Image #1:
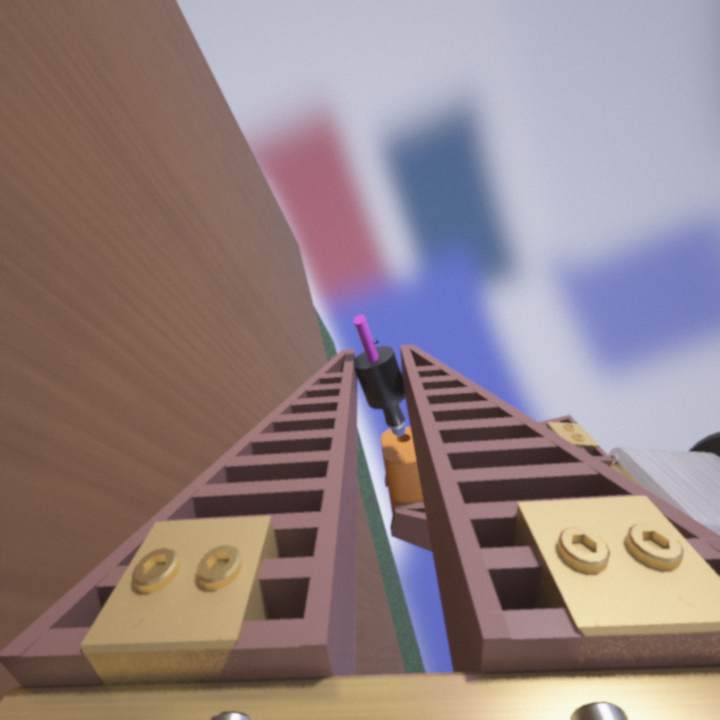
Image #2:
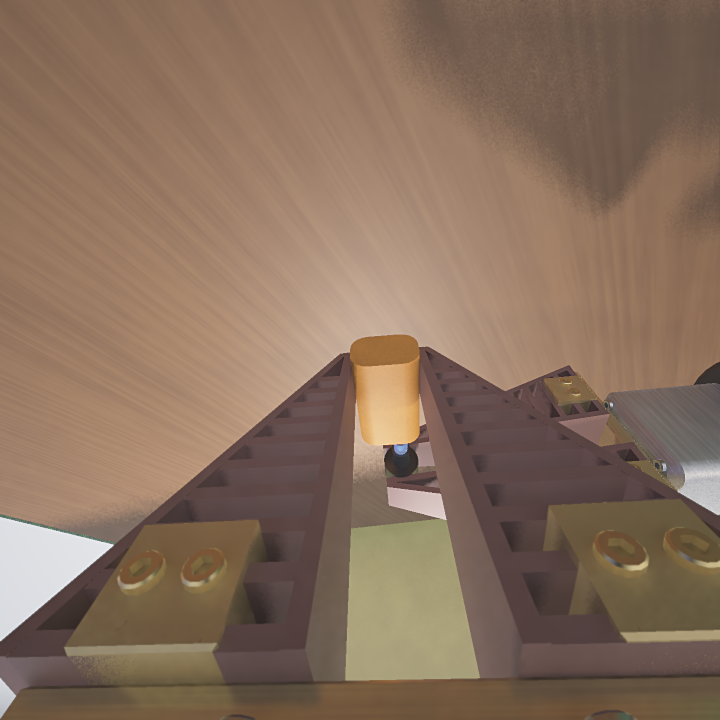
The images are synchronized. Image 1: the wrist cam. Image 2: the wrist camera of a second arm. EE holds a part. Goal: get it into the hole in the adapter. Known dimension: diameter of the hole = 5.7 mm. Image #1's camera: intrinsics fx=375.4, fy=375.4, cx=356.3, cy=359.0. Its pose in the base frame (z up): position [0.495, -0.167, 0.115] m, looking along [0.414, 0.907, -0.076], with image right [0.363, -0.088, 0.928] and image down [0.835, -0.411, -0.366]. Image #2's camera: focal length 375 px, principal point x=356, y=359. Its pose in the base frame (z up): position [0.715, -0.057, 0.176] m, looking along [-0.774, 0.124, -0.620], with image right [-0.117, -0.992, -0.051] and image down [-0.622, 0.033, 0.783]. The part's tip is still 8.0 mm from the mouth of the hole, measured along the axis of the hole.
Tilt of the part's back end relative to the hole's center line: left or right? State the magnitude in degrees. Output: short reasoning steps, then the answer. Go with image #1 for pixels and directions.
Tip at x=399, y=432
30 mm back along its center line: x=374, y=362
If it were straight, that would be at x=390, y=359
The difference has a component of 15.8 px left
At about 3.02 px/mm, that's 15.8 / 3.02 = 5.2 mm
Its back end leans asin(5.2 / 30) = 10° that way, so its tip points right
So: 10° left

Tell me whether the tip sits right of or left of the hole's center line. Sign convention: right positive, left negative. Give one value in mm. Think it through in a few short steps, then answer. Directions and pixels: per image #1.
Tip at x=399, y=432, hole at x=403, y=438
Gap along the axis ≈ 8.0 mm
Pushed straight in, it lands at x=402, y=449
Its miss has a component of 2.9 px left
Scale that way ≈ 2.63 px/mm
Offset = 2.9 / 2.63 = 1.1 mm
So: -1.1

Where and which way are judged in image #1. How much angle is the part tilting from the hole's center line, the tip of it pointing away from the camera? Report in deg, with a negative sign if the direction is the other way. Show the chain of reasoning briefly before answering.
If it were straight, the part would be seen about 53° from end-on
It's seen about 53° from end-on
Its back end leans 53 - 53 = 0°
So: 0

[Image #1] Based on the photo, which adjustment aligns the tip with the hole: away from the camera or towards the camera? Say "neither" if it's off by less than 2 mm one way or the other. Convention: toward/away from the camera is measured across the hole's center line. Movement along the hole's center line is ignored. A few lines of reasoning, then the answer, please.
Image #1: tip at x=399, y=432, hole at x=403, y=438
Image #2: tip at x=400, y=441, hole at x=381, y=432
Let g be the gap along the axis, d the offset away from image #1's camera, and s the offset to the right in image #1
s ≈ -1.1 mm
In image #1 it looks 2.1 mm out along the axis: 0.79 g + 0.61 d = 2.1
In image #2 it looks 6.9 mm across the axis (right is positive): -1.0 d + 0.02 s = 6.9
Solving: g = 8.0 mm, d = -6.9 mm
So: Away

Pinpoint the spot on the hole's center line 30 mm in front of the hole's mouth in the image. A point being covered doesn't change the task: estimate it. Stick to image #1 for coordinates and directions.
x=395, y=370

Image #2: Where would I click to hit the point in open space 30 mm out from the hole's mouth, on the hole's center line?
x=386, y=478

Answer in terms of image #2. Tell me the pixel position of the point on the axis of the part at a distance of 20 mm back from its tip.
x=401, y=464

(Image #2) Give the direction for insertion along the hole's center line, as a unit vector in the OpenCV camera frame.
[-0.10, -0.78, -0.62]

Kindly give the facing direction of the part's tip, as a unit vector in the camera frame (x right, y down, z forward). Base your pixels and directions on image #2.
[-0.10, -0.65, -0.75]

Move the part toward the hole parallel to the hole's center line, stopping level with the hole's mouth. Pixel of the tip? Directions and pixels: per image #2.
x=399, y=428

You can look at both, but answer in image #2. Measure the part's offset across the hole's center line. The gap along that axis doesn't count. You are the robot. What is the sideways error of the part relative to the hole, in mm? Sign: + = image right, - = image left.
+6.9 mm
